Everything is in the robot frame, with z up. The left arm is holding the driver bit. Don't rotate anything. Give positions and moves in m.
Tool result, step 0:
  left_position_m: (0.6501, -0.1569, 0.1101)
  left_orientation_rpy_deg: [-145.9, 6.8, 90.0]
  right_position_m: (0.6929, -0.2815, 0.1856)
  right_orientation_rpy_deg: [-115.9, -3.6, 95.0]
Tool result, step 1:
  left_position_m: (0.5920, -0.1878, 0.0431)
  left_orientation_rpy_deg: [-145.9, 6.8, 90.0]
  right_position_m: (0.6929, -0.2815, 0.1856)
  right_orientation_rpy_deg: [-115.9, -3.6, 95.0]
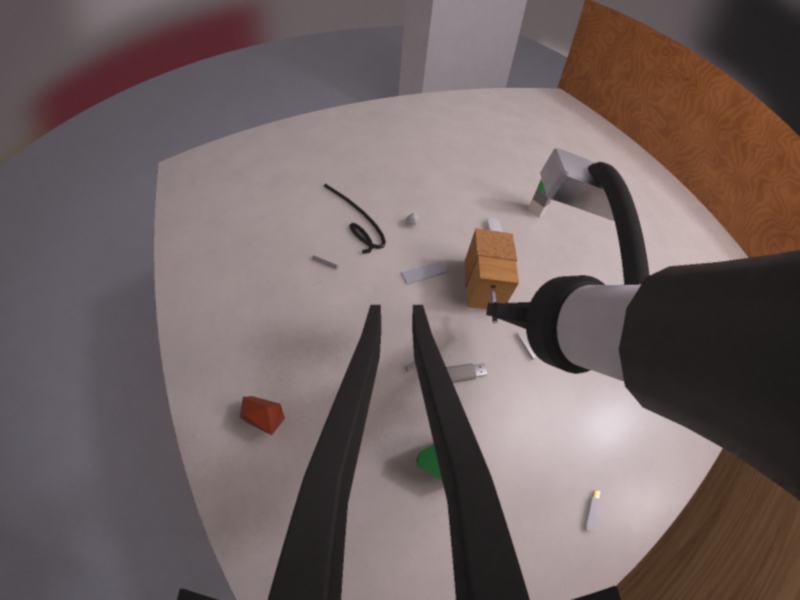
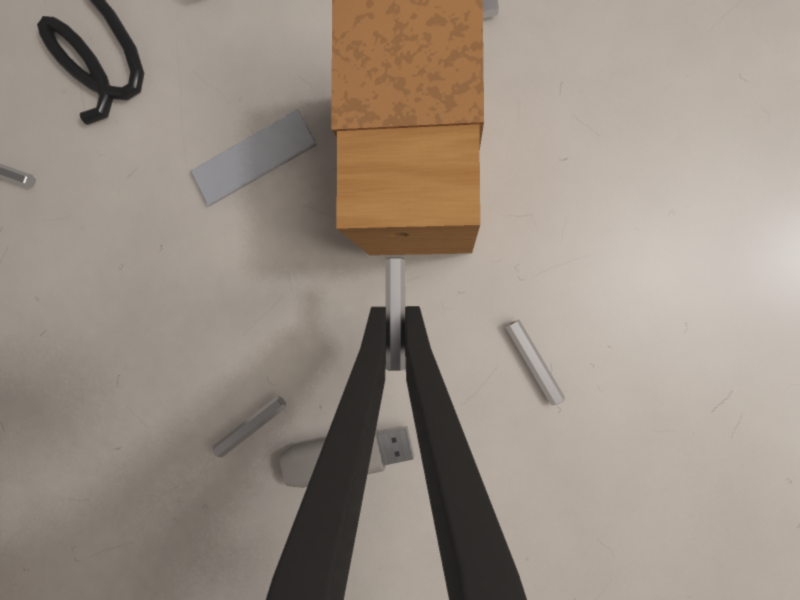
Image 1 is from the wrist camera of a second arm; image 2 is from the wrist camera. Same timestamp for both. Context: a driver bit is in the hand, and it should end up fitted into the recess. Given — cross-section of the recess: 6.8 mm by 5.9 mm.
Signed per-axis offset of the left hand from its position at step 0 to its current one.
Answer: (-0.0581, -0.0309, -0.0670)
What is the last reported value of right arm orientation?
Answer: [-115.9, -3.6, 95.0]
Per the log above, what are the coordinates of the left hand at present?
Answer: (0.5920, -0.1878, 0.0431)
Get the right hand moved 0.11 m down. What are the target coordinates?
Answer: (0.6929, -0.2815, 0.0756)
